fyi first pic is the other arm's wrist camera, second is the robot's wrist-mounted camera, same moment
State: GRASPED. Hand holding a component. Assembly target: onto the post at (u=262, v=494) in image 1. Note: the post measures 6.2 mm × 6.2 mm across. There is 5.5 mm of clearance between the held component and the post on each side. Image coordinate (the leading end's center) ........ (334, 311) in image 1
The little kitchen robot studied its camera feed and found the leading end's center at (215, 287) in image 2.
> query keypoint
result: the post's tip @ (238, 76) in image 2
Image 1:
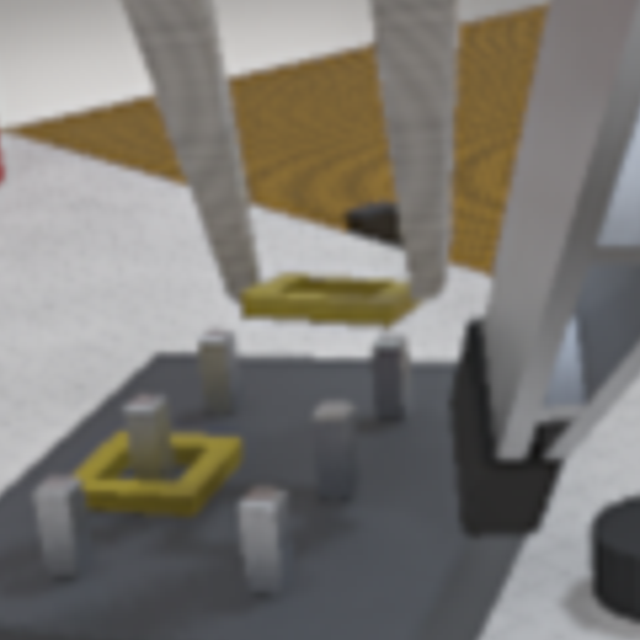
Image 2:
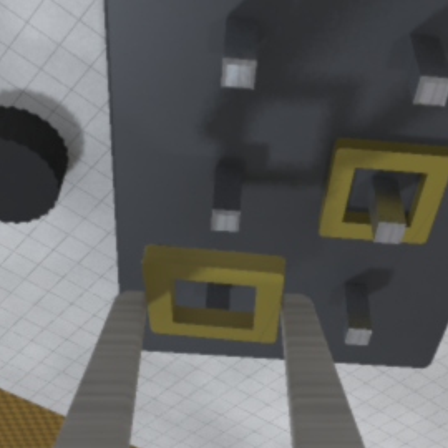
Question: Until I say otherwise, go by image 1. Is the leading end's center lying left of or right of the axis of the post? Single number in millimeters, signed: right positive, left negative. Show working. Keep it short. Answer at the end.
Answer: Leading end at (334, 311), post at (262, 494)
Gap along the axis ≈ 17.8 mm
Pushed straight on, it lands at (342, 403)
Its miss has a component of 88.3 px right
Scale that way ≈ 5.76 px/mm
Offset = 88.3 / 5.76 = 15.3 mm
Final answer: 15.3
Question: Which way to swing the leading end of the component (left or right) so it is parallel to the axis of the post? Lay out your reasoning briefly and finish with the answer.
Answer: Leading end at (334, 311)
10 mm back along its center line: (336, 255)
If it were straight, that would be at (329, 257)
The difference has a component of 6.5 px right
At about 5.66 px/mm, that's 6.5 / 5.66 = 1.1 mm
Its rear end leans asin(1.1 / 10) = 6° that way, so its leading end points left
Final answer: right
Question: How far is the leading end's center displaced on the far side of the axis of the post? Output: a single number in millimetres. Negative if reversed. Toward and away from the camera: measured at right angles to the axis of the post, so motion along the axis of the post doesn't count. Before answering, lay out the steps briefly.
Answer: Image 1: leading end at (334, 311), post at (262, 494)
Image 2: leading end at (215, 287), post at (238, 76)
Let g be the gap along the axis, d the offset away from image 1's camera, and s the offset to the right in image 1
s ≈ 15.3 mm
In image 1 it looks 31.2 mm out along the axis: 0.91 g + 0.41 d - 0.01 s = 31.2
In image 2 it looks 43.1 mm out along the axis: 0.52 g + 0.81 d + 0.27 s = 43.1
Solving: g = 18.0 mm, d = 36.6 mm
Final answer: 36.6
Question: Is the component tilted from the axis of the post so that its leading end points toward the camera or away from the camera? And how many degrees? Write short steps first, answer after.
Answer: If it were straight, the component would be seen about 71° from end-on
It's seen about 80° from end-on
Its rear end leans 80 - 71 = 9° away from the camera, so its leading end points toward the camera
Final answer: toward, 9°
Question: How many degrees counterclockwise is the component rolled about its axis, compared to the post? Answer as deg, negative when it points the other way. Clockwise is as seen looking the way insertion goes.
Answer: 3
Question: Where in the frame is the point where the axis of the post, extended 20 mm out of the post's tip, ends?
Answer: (249, 381)
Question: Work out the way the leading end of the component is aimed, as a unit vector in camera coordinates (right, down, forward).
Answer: [-0.01, 0.96, 0.29]
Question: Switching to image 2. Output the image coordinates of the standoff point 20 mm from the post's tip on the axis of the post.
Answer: (235, 139)
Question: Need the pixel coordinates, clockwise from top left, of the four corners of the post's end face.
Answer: (227, 64), (251, 66), (249, 88), (225, 85)
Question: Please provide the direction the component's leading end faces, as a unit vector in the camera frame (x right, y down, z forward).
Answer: [0.07, -0.81, 0.58]
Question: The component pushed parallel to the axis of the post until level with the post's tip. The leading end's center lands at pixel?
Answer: (218, 229)
